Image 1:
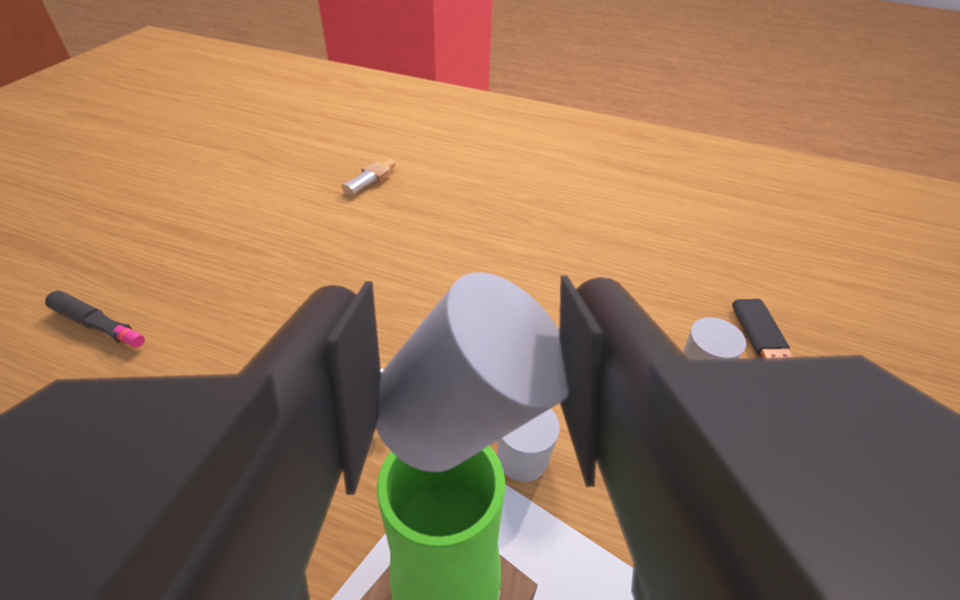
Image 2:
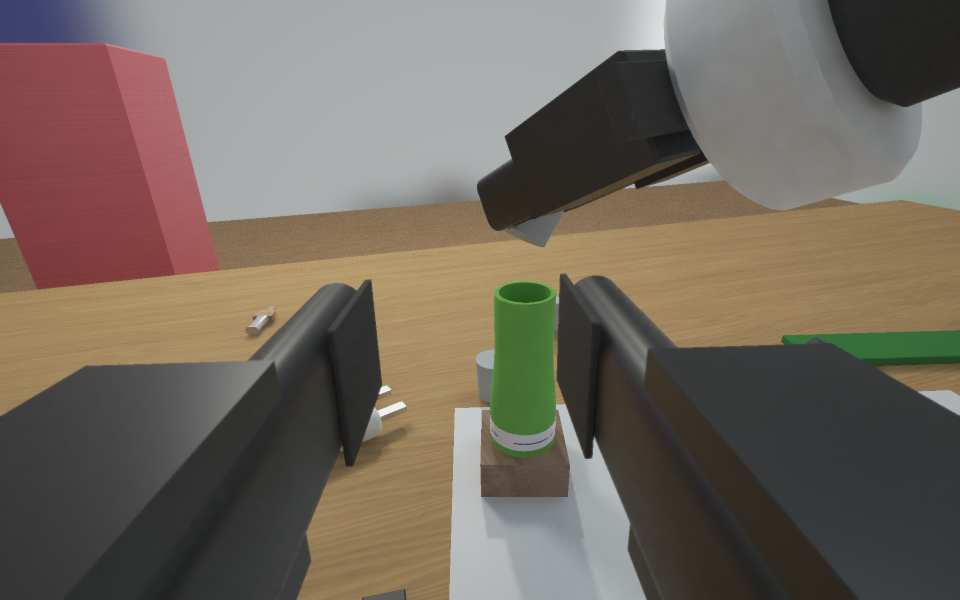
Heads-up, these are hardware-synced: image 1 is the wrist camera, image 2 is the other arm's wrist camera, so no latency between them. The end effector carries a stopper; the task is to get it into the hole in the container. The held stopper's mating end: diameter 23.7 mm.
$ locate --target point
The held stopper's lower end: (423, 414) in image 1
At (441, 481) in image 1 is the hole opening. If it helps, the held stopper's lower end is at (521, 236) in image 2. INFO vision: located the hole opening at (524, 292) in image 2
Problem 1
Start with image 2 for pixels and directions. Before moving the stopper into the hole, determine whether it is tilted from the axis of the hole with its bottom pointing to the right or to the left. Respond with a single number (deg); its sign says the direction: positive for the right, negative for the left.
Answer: -24.5
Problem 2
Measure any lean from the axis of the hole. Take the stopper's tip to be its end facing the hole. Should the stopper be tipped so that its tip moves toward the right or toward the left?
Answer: Its tip should move toward the right.
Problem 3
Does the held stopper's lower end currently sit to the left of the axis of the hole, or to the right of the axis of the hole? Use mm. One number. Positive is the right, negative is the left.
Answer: -2.0
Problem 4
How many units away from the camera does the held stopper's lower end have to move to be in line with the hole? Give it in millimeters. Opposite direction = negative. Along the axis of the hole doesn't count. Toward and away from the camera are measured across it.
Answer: 1.8
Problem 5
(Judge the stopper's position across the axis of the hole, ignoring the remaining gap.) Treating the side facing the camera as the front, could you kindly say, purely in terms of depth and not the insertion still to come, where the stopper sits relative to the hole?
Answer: In front of it
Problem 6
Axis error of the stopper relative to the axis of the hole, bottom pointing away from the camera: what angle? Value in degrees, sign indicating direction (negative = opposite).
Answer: -24.8
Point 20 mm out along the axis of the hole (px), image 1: (438, 433)
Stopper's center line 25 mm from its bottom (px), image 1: (505, 342)
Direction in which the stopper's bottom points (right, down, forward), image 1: [-0.59, 0.57, 0.57]
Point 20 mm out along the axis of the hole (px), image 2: (525, 250)
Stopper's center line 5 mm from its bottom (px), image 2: (526, 225)
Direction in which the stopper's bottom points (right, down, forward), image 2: [-0.43, 0.90, 0.02]
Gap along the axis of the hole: 27.0 mm
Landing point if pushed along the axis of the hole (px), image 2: (520, 293)
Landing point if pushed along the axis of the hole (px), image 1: (429, 481)
